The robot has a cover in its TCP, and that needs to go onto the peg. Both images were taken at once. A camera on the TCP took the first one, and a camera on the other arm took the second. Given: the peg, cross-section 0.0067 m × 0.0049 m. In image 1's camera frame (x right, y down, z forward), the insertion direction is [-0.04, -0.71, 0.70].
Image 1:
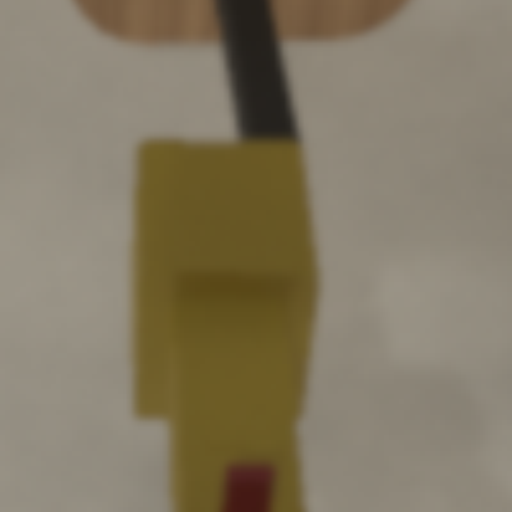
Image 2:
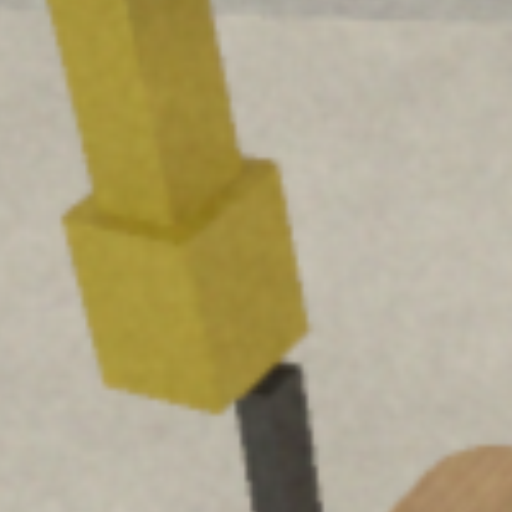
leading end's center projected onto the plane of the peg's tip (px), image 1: (213, 204)
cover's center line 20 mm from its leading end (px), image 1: (223, 341)
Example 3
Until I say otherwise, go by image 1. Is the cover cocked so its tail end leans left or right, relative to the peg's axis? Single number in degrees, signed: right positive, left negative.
-3
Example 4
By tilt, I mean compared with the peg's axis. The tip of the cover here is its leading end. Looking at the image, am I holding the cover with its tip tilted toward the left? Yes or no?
No
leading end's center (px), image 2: (207, 358)
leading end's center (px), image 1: (214, 214)
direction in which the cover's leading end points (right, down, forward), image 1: [0.01, -0.71, 0.70]
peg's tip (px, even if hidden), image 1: (278, 189)
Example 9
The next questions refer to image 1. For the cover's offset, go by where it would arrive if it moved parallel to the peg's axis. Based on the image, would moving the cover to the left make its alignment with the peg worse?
Yes
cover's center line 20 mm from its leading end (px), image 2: (173, 201)
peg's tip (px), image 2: (267, 376)
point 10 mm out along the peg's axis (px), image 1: (290, 248)
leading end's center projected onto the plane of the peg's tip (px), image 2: (209, 370)
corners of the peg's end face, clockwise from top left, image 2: (232, 386), (265, 355), (302, 365), (269, 397)
